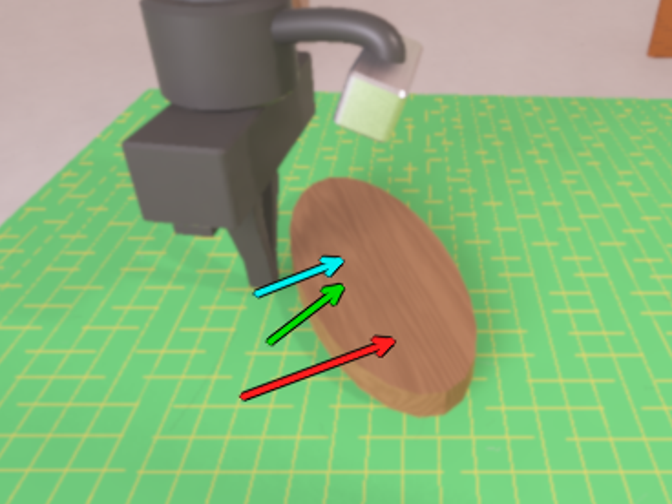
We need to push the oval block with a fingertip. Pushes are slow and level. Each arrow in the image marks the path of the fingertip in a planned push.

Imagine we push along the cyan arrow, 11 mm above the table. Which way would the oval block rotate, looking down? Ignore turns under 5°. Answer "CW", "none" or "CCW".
CW
